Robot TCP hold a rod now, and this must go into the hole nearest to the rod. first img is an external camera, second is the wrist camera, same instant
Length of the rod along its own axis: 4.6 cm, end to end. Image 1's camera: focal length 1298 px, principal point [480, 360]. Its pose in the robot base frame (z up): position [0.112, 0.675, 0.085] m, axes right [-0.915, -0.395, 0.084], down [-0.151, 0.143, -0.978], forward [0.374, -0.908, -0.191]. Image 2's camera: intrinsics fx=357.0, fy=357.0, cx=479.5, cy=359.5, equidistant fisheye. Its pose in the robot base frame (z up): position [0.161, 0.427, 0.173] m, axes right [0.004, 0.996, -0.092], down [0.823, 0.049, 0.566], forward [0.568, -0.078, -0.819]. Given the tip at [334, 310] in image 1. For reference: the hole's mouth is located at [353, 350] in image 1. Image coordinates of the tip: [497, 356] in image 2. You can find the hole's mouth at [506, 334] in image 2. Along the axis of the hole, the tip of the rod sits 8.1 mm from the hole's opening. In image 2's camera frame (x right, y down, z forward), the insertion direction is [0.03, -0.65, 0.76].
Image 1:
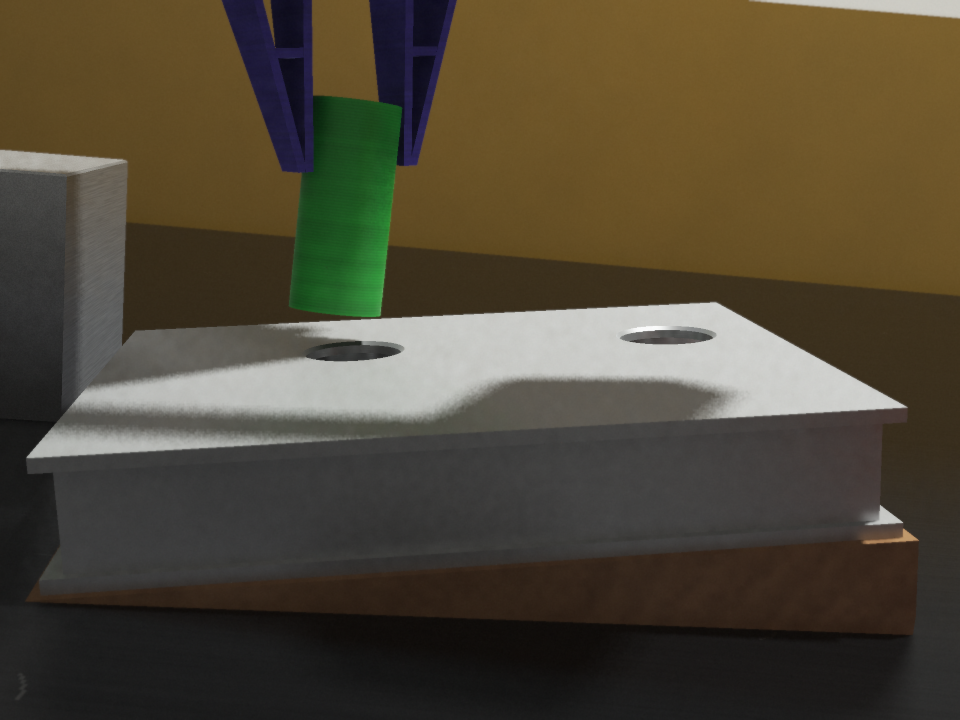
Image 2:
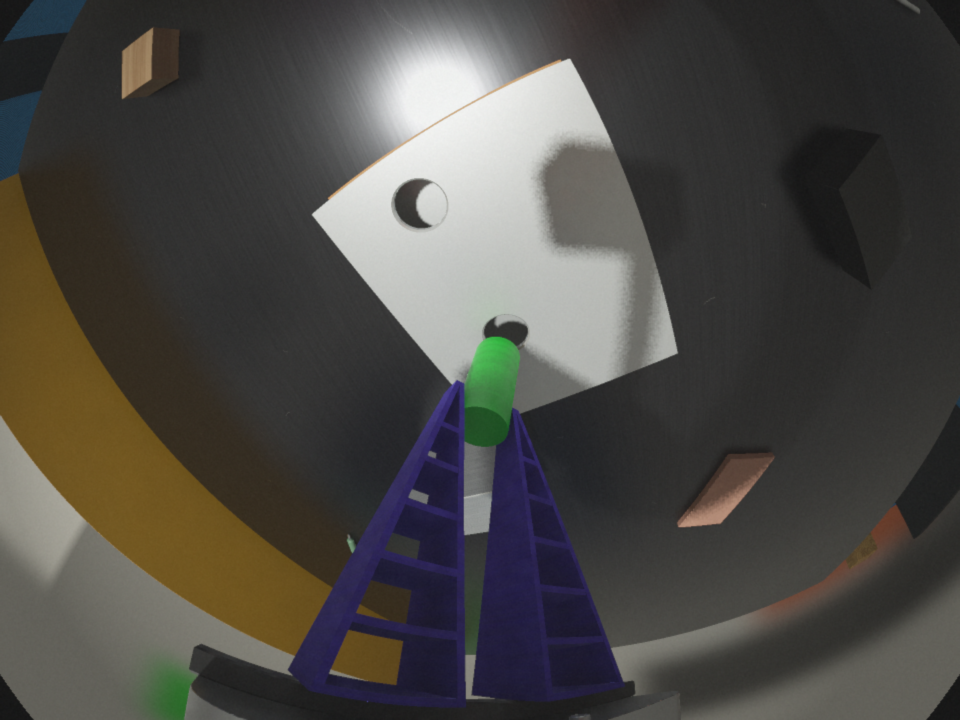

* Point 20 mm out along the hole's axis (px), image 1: [348, 260]
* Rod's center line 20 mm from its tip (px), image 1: [343, 221]
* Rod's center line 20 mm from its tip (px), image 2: [490, 382]
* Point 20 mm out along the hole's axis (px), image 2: [507, 362]
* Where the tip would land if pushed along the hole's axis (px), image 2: [497, 345]
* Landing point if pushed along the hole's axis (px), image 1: [336, 346]
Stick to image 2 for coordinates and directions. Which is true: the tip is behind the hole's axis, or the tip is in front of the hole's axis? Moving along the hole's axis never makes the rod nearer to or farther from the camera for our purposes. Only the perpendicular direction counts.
Behind
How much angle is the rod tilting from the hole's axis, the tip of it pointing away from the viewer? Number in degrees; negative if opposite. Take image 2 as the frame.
+6
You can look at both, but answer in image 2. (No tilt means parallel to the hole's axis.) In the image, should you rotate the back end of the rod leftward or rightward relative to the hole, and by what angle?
Rightward, 8°
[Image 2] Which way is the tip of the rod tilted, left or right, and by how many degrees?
Right, 8 degrees
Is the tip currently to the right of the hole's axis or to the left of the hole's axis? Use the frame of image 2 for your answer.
Left
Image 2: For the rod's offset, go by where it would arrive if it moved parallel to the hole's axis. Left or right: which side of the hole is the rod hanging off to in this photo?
left
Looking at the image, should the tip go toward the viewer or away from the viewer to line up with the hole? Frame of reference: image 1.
Toward
